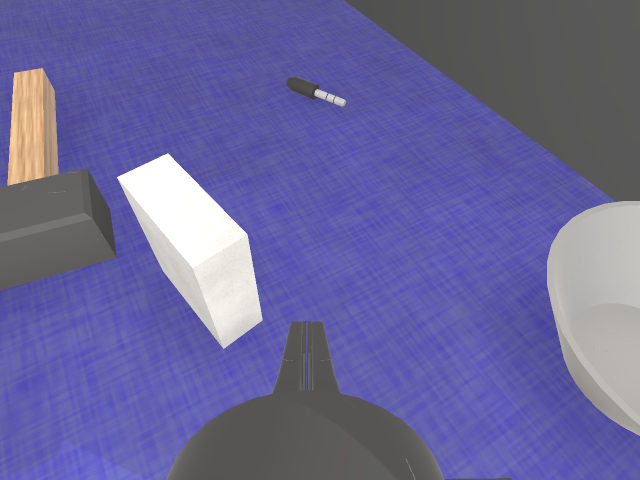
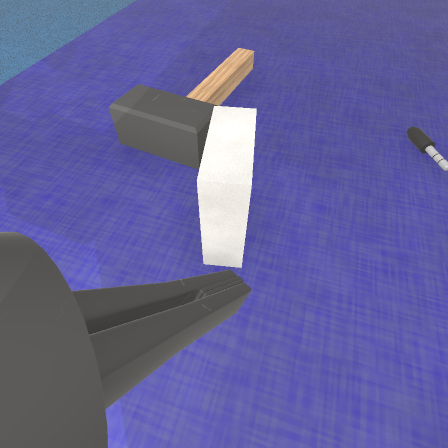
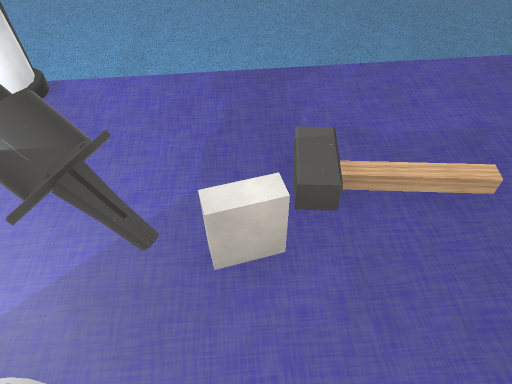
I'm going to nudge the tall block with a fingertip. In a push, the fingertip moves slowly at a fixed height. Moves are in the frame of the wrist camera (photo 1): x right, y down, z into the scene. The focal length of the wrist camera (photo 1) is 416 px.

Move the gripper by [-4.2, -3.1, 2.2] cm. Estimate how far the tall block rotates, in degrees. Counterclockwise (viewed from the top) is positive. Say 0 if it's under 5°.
0

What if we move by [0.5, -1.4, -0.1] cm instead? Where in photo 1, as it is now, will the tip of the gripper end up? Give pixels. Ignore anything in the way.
[318, 304]

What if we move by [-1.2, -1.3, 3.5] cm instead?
[284, 295]

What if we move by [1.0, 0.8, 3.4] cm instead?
[327, 337]

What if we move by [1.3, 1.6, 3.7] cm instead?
[334, 351]
